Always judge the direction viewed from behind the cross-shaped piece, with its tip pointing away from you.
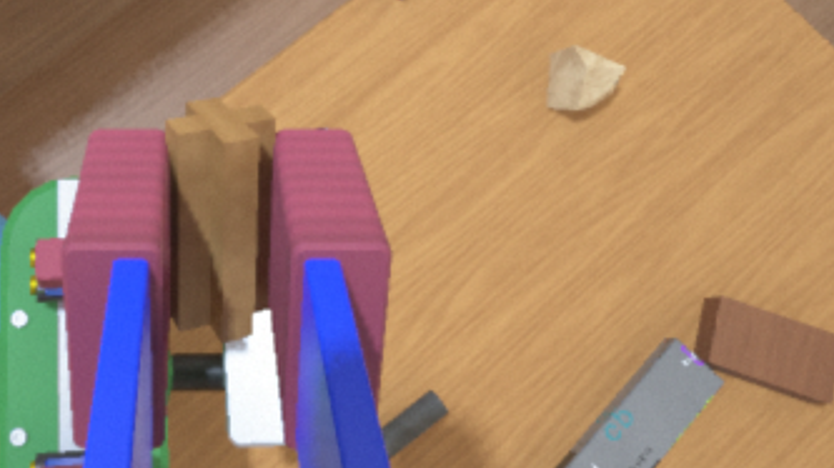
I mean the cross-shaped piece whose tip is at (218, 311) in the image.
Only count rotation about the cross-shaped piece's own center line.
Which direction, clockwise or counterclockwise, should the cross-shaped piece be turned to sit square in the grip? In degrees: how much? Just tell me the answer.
21° clockwise
